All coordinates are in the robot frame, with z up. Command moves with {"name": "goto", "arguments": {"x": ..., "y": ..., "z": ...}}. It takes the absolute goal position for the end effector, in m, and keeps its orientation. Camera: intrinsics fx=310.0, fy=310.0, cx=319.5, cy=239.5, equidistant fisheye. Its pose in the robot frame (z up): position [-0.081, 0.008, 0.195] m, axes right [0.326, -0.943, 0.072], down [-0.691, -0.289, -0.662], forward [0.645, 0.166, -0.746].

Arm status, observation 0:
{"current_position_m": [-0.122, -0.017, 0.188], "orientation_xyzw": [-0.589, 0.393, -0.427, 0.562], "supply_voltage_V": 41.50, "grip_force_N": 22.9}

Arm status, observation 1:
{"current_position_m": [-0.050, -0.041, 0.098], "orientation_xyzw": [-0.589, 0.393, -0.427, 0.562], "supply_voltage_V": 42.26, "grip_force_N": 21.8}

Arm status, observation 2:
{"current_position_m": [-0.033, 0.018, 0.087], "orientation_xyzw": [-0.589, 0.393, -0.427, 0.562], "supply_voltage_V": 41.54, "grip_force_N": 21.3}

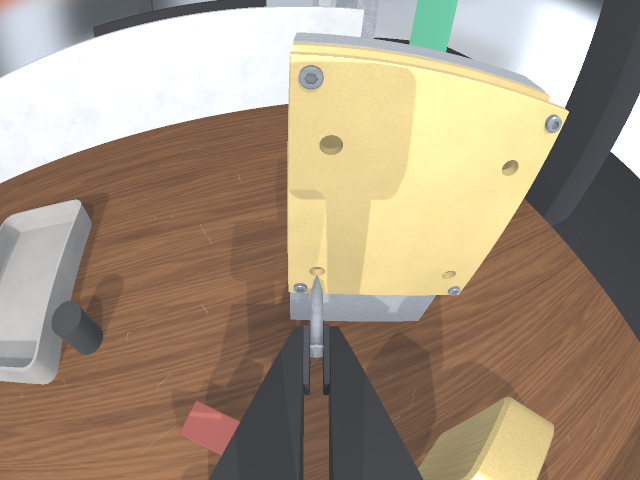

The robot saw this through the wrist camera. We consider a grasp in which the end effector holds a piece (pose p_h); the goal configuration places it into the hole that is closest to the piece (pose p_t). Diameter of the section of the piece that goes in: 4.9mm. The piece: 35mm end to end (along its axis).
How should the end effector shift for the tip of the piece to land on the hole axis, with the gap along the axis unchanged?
{"name": "goto", "arguments": {"x": -0.033, "y": 0.018, "z": 0.090}}
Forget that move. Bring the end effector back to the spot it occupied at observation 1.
{"name": "goto", "arguments": {"x": -0.050, "y": -0.041, "z": 0.098}}
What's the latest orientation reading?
[-0.589, 0.393, -0.427, 0.562]
